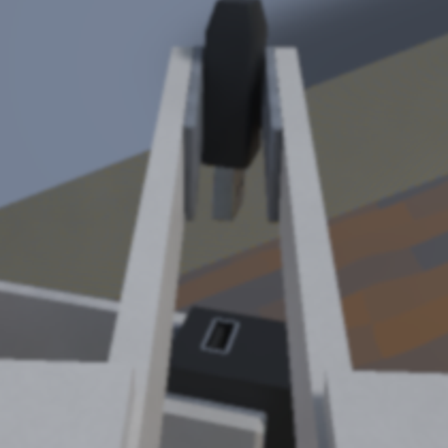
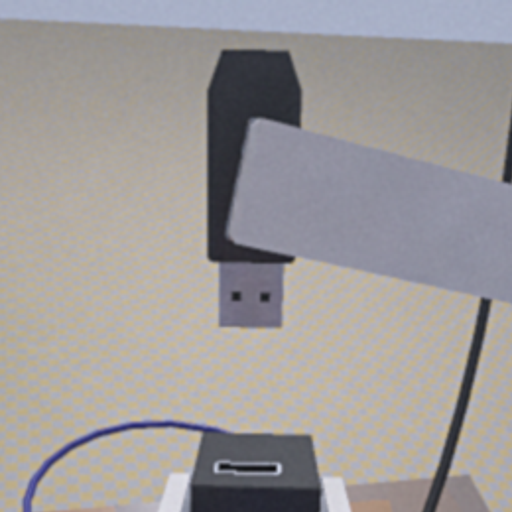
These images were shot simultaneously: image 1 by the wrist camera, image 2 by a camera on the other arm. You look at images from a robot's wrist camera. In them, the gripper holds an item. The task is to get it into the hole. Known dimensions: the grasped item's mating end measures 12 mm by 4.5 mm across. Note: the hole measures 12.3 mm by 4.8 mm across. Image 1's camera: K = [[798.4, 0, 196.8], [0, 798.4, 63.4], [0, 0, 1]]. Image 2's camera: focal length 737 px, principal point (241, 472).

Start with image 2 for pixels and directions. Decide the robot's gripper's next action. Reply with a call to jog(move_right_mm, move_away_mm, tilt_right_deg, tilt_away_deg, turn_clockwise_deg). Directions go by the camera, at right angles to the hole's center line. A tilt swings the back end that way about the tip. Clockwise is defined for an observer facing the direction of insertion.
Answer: jog(0.0, 0.0, 0, 0, 0)

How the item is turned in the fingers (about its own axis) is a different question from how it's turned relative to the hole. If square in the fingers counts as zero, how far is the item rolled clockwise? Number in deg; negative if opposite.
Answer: 11
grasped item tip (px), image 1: (228, 210)
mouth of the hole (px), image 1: (220, 335)
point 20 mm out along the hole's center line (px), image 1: (225, 251)
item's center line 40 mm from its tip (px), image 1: (237, 25)
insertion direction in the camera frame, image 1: [-0.05, 0.98, 0.20]
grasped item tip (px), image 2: (250, 325)
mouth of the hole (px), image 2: (247, 468)
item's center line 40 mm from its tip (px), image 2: (254, 89)
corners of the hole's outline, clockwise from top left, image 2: (218, 463), (277, 464), (277, 473), (216, 471)
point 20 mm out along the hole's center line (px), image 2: (249, 372)
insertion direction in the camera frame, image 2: [-0.02, 0.93, 0.38]
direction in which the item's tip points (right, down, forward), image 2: [-0.02, 0.92, 0.38]
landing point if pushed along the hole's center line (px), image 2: (247, 468)
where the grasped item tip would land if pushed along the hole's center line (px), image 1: (220, 335)

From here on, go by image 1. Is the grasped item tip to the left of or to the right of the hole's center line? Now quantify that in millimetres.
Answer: 0.0 mm
